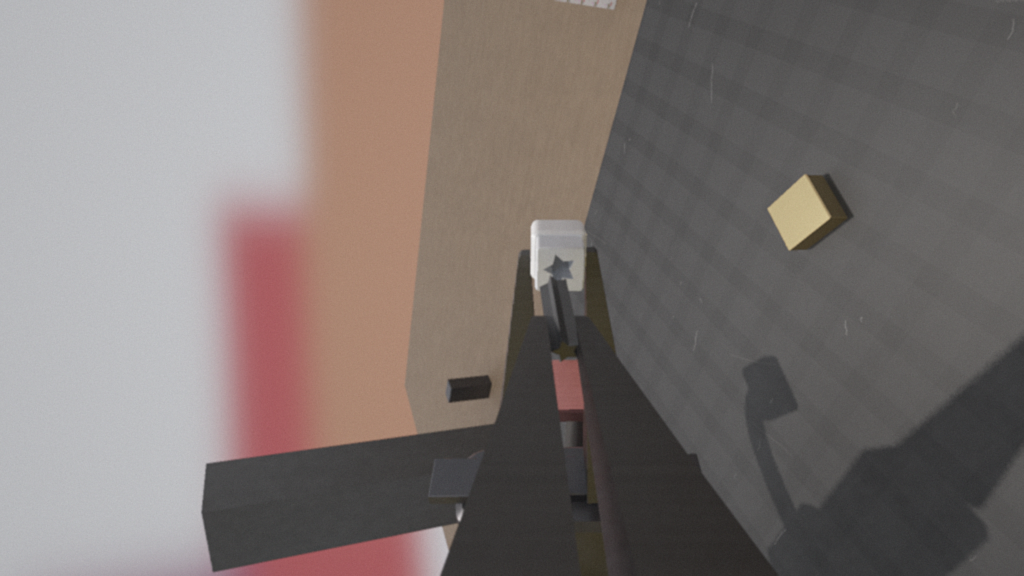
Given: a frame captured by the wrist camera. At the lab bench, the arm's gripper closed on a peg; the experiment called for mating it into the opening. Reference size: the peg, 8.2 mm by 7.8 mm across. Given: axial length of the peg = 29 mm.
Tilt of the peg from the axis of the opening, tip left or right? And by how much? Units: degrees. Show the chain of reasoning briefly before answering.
Tip at (553, 285)
20 mm back along its center line: (561, 328)
If it were straight, that would be at (556, 315)
The difference has a component of 3.8 px right
At about 3.77 px/mm, that's 3.8 / 3.77 = 1.0 mm
Its rear end leans asin(1.0 / 20) = 3° that way, so its tip points left
Answer: left, 3°

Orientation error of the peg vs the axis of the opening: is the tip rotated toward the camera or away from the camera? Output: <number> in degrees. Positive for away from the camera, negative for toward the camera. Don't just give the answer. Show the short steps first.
If it were straight, the peg would be seen about 23° from end-on
It's seen about 35° from end-on
Its rear end leans 35 - 23 = 12° away from the camera, so its tip points toward the camera
Answer: -12

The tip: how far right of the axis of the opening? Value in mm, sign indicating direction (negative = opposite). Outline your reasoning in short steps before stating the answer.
Tip at (553, 285), opening at (560, 269)
Gap along the axis ≈ 11.1 mm
Pushed straight in, it lands at (552, 272)
Its miss has a component of 7.7 px left
Scale that way ≈ 3.2 px/mm
Offset = 7.7 / 3.2 = 2.4 mm
Answer: -2.4
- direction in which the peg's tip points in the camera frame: [-0.04, -0.57, 0.82]
